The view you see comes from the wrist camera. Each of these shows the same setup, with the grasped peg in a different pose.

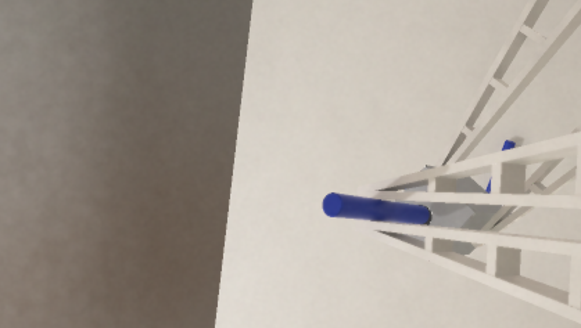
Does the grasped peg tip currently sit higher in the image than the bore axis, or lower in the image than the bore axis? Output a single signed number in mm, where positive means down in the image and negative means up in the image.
-1

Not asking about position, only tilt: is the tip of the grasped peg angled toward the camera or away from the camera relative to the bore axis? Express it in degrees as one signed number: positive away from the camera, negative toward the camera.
-2
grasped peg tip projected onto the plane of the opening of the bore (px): (423, 214)
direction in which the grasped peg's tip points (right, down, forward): [0.62, 0.06, 0.78]

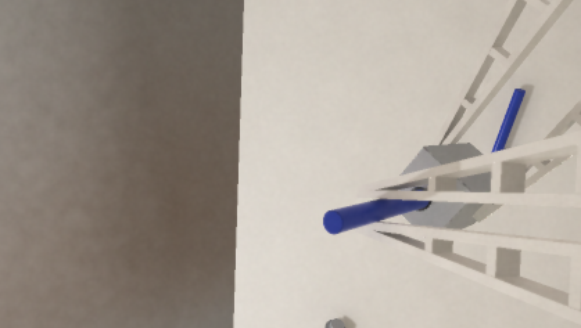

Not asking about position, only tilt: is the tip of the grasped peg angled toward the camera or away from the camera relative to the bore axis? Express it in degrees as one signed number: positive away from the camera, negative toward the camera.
0
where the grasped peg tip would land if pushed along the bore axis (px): (421, 198)
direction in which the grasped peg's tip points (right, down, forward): [0.61, -0.12, 0.78]

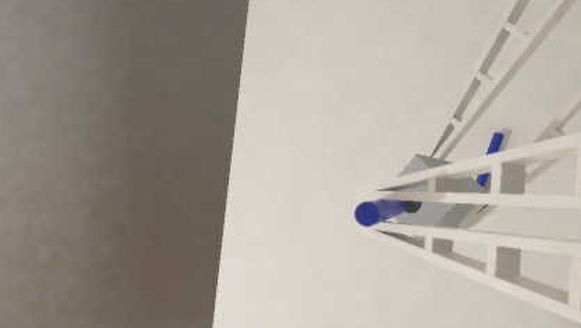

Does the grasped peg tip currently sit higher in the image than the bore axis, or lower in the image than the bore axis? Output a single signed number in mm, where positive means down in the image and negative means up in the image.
2

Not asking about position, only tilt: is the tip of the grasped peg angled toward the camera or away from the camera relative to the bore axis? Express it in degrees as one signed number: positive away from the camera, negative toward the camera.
16
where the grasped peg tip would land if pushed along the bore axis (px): (409, 206)
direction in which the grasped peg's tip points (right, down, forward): [0.34, -0.04, 0.94]

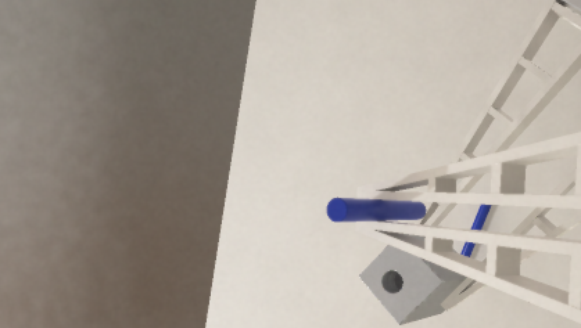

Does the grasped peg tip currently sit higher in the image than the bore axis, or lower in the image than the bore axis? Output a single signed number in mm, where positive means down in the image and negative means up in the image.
-24

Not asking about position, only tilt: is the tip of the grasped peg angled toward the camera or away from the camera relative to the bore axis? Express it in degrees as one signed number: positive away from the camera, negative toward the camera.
0
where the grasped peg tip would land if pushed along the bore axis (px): (426, 212)
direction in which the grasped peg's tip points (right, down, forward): [0.58, 0.01, 0.81]

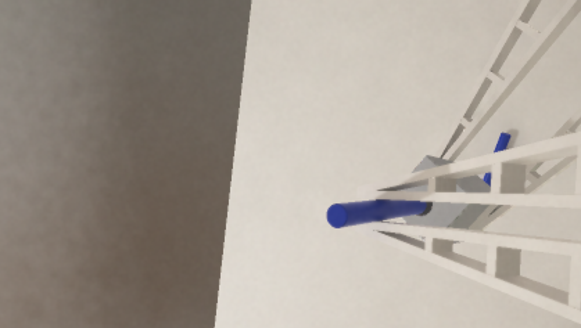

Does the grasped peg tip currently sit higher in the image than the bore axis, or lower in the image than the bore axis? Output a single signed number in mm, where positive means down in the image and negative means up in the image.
0

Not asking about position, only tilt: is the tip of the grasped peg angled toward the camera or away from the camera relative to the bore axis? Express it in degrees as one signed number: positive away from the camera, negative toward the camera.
0
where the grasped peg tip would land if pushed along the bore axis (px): (428, 205)
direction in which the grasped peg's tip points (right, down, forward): [0.58, -0.06, 0.81]
